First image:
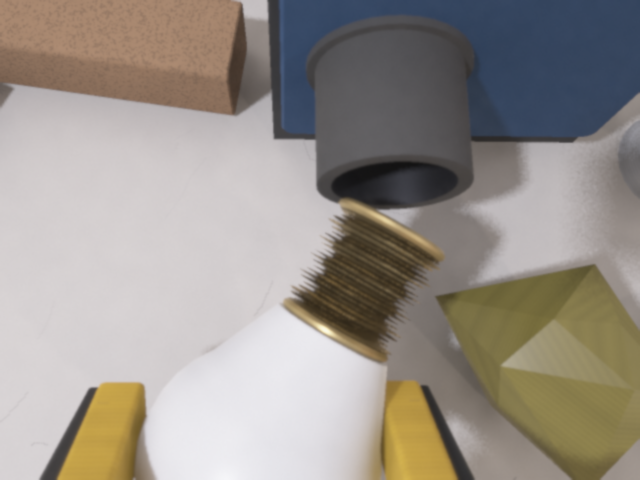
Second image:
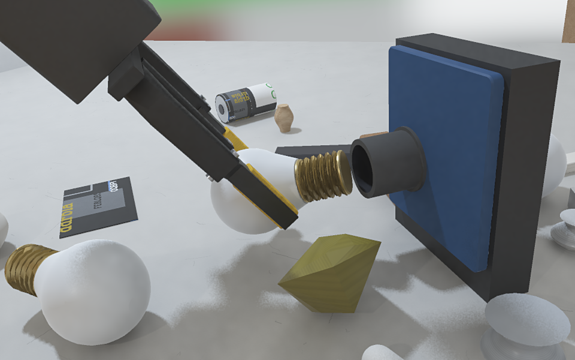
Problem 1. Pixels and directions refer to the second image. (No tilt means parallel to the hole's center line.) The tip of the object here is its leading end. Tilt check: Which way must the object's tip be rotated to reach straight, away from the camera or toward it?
The tip must be rotated 33° away from the camera.

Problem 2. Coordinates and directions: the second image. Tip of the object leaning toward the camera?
Yes
